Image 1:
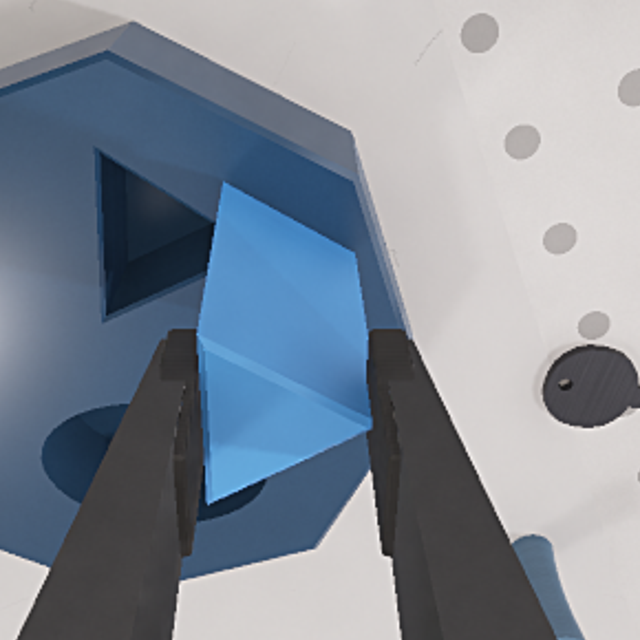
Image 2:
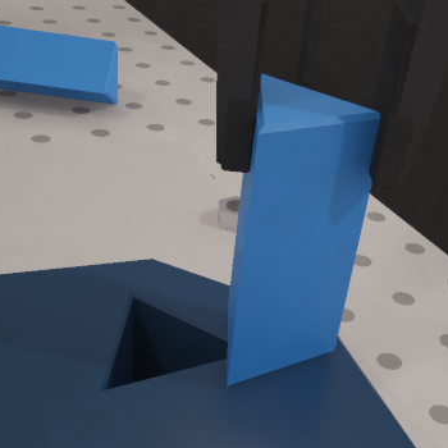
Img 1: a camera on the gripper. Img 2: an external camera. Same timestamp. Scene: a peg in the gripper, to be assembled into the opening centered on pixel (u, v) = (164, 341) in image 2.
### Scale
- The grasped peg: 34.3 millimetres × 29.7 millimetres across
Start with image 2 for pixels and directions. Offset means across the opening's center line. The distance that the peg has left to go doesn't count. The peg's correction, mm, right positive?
-26.9 mm

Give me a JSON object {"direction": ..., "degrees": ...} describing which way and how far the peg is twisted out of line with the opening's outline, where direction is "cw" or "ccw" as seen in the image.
{"direction": "ccw", "degrees": 4}

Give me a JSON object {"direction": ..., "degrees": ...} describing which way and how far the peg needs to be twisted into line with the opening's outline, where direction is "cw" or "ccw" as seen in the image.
{"direction": "cw", "degrees": 4}

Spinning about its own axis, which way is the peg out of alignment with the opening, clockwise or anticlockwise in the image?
It's out anticlockwise.
